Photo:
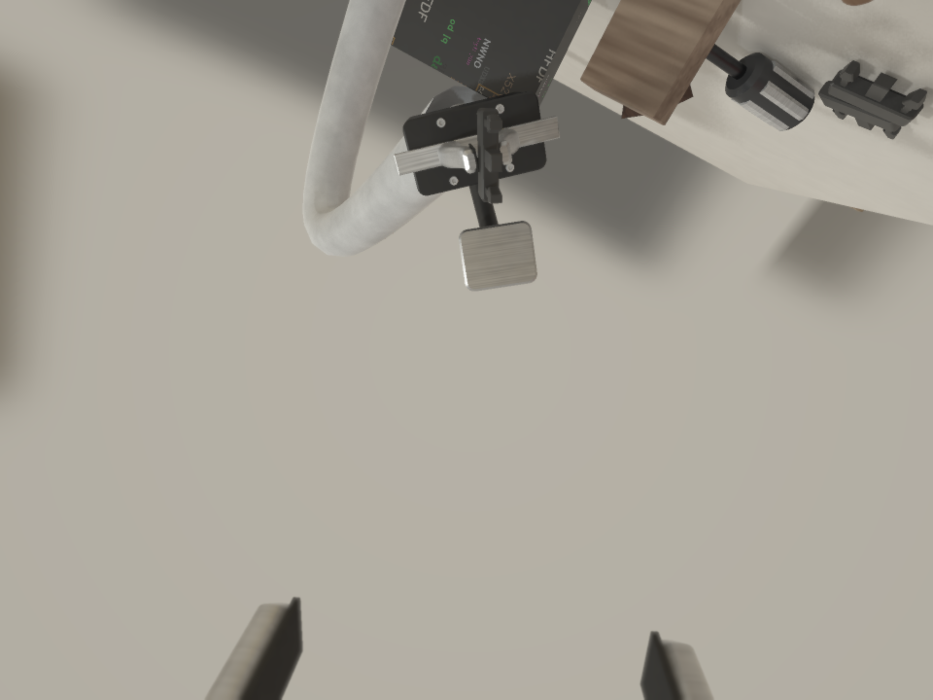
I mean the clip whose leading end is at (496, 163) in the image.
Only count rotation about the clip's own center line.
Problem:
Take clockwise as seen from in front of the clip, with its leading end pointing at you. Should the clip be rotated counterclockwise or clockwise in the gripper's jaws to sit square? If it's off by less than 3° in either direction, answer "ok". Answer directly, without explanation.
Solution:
counterclockwise

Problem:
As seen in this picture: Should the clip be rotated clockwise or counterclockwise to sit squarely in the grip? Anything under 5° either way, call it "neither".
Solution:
counterclockwise

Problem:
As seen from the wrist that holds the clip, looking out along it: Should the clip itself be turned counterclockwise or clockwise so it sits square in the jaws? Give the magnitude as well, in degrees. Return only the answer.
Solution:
clockwise, 11°

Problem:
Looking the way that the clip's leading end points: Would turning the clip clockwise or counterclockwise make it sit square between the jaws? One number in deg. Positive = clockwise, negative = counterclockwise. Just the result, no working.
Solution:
11
